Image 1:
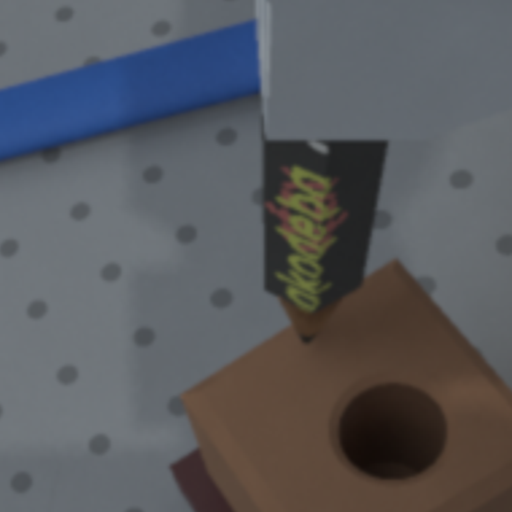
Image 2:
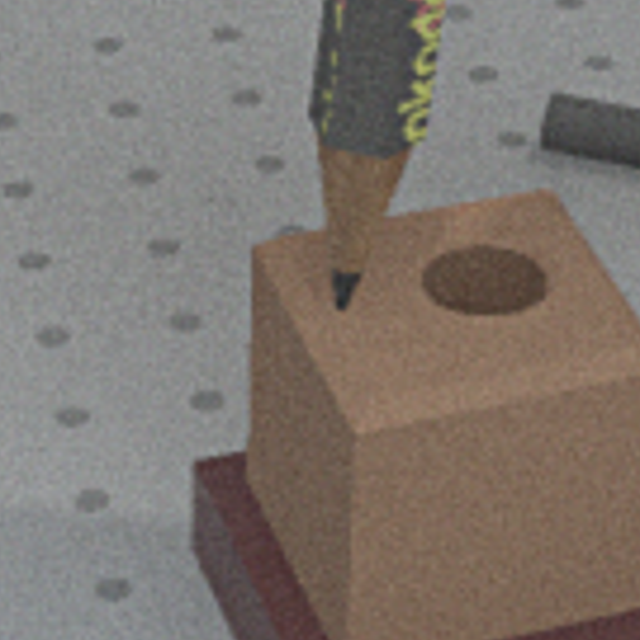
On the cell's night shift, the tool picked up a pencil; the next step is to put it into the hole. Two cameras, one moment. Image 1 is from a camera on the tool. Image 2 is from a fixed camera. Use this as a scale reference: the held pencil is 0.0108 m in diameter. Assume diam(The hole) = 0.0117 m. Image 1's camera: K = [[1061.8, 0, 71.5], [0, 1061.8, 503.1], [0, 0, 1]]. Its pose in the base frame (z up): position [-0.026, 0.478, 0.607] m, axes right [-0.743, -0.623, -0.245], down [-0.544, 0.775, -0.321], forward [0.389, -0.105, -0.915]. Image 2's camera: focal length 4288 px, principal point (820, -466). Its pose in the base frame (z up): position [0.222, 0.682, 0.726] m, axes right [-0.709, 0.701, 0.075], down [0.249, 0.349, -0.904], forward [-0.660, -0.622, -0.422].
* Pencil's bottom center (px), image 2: (341, 308)
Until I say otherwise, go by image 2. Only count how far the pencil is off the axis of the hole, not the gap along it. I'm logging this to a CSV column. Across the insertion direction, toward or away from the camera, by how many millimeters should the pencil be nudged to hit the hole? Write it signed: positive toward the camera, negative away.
-7
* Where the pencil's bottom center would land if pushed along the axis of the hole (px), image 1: (306, 340)
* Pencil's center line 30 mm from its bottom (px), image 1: (317, 205)
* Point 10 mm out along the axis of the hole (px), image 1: (395, 389)
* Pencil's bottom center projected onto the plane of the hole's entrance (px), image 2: (341, 310)
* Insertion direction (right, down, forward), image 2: [-0.08, 0.90, 0.42]
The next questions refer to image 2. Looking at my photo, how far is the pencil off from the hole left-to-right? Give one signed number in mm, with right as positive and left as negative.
-13 mm
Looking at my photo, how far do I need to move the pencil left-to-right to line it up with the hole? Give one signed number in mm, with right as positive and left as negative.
+13 mm
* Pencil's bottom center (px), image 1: (306, 339)
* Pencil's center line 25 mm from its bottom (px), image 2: (374, 70)
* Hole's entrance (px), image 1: (392, 427)
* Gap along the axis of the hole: 0.000 m
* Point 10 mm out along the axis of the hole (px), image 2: (489, 182)
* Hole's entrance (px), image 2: (484, 272)
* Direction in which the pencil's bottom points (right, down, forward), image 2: [-0.16, 0.92, 0.36]
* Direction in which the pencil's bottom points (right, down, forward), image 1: [0.18, 0.25, 0.95]
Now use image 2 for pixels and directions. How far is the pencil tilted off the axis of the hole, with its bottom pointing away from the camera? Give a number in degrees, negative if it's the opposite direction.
-3.0
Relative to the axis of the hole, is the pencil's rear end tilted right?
Yes
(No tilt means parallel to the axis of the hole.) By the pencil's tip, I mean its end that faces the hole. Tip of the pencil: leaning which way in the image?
Left
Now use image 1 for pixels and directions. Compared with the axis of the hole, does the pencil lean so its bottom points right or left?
Left
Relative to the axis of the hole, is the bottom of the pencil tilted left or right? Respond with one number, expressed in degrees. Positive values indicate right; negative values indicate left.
-4.1
